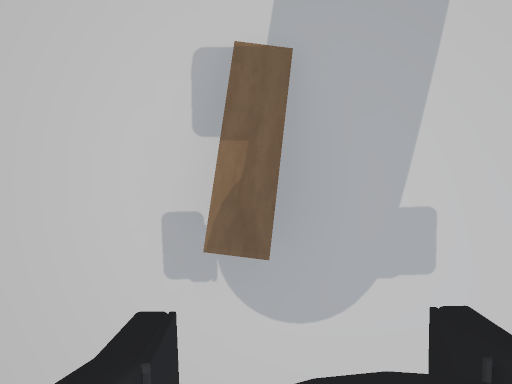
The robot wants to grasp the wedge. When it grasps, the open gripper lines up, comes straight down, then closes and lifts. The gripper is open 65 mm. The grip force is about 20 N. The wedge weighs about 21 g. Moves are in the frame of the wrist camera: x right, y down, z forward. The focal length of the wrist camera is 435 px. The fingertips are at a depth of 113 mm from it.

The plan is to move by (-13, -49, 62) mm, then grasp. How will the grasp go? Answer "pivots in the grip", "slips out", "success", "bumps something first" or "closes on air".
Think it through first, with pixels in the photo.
Open fingertips: (173, 174) and (333, 171)
Their height above the table: 11 mm
Way in: clear.
The fingers overlap it by 16 mm from their tips.
Width at the pads: 25 mm
Once gripped, the pads press on it head-on.
Weight: about 21 g
Center of mass: (247, 172), 1 mm horizontally from the middle of where it's gripped
The pads can hold that.
Answer: success

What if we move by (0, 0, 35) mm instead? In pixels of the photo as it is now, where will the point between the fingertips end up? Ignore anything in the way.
(291, 312)

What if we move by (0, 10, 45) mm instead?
(289, 333)

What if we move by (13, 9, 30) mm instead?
(331, 343)

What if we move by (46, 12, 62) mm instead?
(401, 323)
